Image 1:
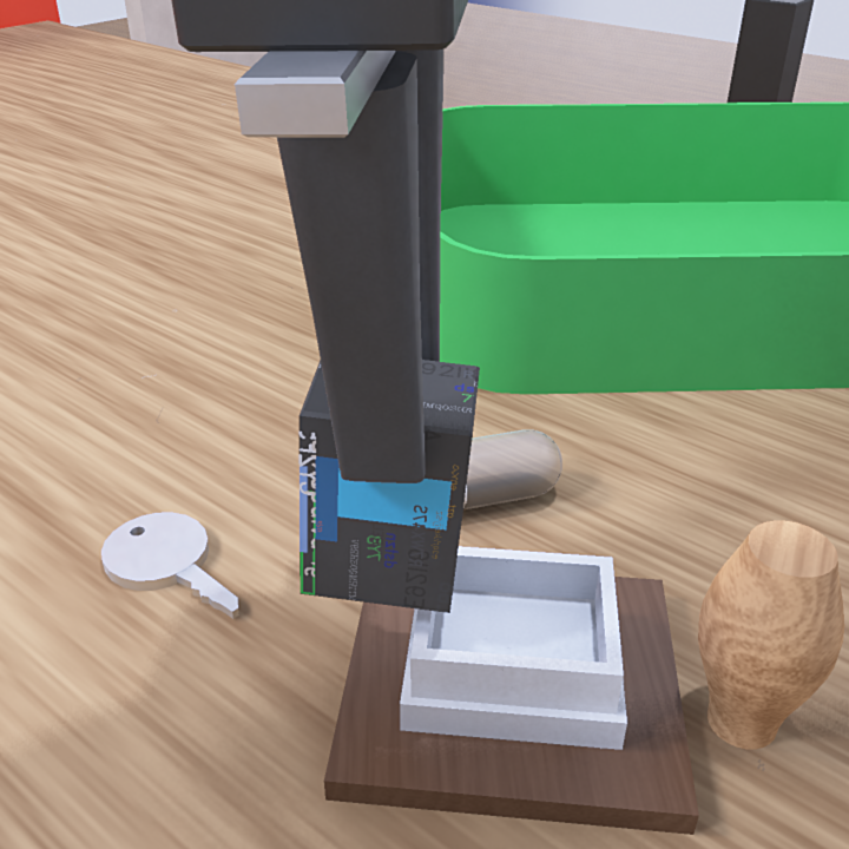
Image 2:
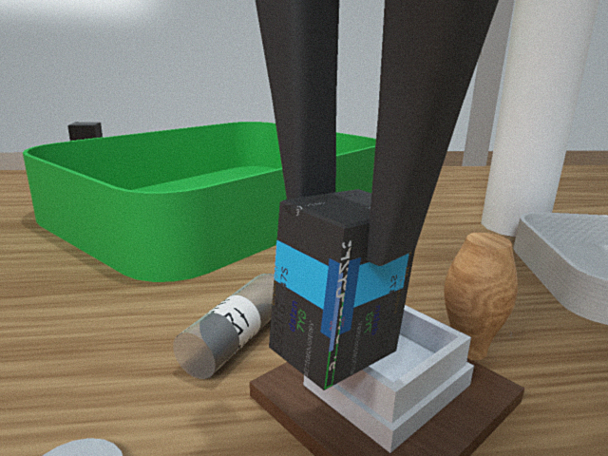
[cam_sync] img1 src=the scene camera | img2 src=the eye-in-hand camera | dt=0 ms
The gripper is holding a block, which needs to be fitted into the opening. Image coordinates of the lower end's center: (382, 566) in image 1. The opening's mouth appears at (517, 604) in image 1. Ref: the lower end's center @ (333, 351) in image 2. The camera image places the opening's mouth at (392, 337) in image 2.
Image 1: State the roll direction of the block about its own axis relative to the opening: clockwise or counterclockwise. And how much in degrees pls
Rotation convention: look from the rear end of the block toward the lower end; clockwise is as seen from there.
0.0 degrees
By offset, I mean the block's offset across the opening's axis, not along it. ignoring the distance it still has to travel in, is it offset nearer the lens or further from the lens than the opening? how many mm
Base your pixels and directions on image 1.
further from the lens, 2.2 mm
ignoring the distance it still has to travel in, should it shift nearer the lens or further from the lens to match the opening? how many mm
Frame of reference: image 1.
nearer the lens, 2.2 mm
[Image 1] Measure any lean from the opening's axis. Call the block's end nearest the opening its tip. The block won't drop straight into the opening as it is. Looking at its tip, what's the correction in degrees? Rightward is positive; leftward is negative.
+4.0°
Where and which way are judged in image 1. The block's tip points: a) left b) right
a
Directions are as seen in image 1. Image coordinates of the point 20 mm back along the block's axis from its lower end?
(387, 494)
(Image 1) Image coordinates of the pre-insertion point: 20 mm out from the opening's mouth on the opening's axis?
(523, 533)
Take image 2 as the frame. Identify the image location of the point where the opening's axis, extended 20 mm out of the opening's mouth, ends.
(398, 286)
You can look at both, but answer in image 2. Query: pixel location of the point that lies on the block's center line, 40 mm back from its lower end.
(350, 224)
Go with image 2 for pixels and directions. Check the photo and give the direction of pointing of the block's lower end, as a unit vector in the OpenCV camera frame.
[-0.09, 0.94, 0.32]
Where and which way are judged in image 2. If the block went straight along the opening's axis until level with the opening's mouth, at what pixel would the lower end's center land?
(332, 372)
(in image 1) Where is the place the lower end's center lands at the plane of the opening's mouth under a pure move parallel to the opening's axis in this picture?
(383, 593)
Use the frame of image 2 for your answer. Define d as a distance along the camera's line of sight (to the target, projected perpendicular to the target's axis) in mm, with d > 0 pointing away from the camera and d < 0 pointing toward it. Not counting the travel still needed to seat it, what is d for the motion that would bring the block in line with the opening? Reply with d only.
22.7
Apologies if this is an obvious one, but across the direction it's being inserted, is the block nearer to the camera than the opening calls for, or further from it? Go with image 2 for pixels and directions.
nearer
